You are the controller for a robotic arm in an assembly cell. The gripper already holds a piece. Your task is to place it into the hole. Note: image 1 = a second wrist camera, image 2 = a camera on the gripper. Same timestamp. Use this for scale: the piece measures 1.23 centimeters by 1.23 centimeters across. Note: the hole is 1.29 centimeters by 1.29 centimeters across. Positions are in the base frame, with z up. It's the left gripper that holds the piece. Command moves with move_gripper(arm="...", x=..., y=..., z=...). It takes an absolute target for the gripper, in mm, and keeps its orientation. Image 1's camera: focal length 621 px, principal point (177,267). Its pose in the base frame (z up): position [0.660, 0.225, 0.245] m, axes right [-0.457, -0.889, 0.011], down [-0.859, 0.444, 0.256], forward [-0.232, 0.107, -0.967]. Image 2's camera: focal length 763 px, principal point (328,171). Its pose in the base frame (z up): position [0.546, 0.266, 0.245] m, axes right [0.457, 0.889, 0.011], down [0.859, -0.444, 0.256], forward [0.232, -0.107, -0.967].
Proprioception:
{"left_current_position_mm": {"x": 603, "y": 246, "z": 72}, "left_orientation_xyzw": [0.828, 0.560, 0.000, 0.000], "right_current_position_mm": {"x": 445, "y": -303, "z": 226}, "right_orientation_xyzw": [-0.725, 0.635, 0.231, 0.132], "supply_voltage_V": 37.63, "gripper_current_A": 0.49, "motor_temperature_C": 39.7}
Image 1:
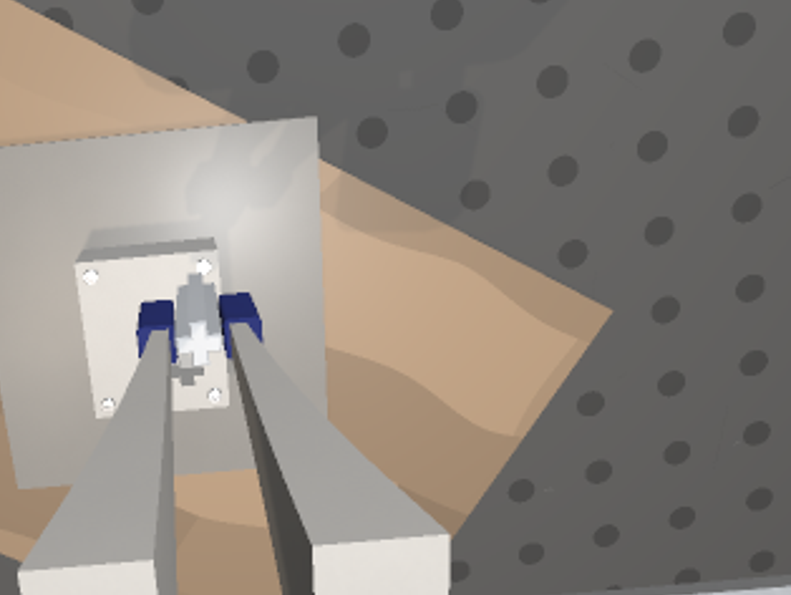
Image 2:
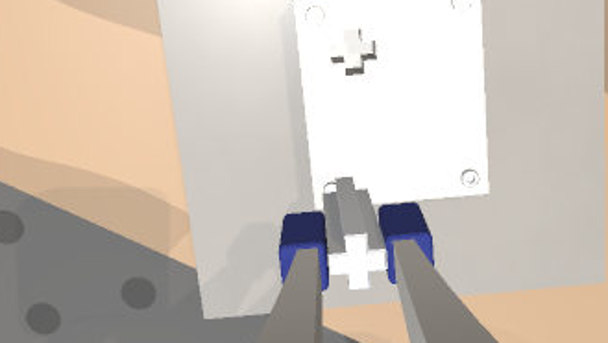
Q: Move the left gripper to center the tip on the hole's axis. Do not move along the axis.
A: move_gripper(arm="left", x=571, y=266, z=72)
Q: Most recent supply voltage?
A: 37.63 V
